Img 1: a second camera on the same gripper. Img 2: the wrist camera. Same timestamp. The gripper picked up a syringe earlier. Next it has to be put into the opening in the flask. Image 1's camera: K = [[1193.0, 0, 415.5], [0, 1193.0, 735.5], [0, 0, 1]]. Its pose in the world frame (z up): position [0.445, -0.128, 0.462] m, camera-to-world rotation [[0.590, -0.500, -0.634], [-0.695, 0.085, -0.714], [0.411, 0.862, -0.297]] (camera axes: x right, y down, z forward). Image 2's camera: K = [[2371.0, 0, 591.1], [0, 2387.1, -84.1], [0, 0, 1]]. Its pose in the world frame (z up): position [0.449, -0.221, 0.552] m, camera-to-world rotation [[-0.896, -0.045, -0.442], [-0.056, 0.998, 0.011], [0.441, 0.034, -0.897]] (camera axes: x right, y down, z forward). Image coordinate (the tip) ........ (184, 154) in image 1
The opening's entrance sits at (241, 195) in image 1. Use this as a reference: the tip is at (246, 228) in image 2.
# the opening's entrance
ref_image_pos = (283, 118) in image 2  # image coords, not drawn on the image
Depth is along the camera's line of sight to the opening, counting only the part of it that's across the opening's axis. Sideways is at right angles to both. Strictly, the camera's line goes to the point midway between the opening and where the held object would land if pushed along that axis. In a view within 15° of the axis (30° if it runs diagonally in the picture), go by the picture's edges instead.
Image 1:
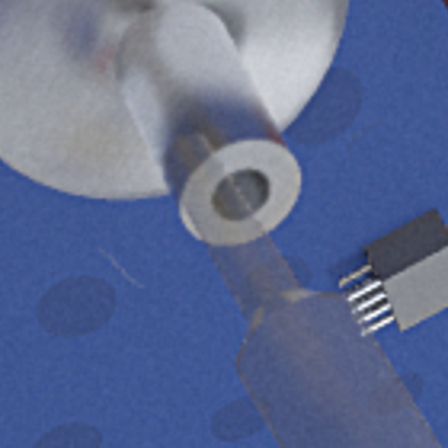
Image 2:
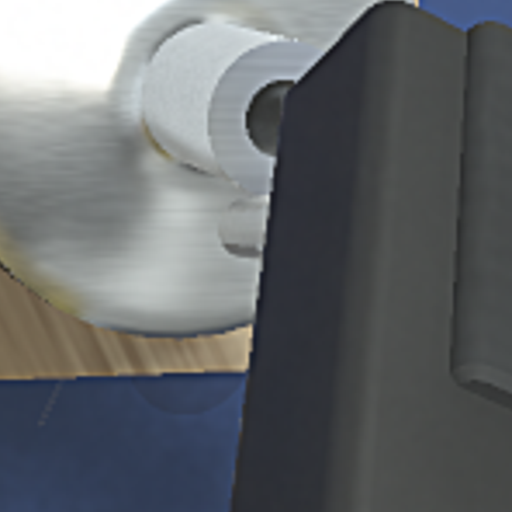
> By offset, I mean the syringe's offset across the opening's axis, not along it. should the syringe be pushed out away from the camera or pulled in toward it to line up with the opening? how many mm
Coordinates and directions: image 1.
pushed out away from the camera, 8 mm

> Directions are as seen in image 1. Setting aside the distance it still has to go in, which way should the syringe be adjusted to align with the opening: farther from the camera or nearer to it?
Farther

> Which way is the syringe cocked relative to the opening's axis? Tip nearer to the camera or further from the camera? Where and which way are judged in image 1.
nearer
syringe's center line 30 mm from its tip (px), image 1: (349, 429)
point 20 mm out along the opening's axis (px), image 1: (322, 356)
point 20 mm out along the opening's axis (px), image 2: (375, 150)
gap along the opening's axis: 1 mm
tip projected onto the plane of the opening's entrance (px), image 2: (243, 226)
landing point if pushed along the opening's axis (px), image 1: (181, 148)
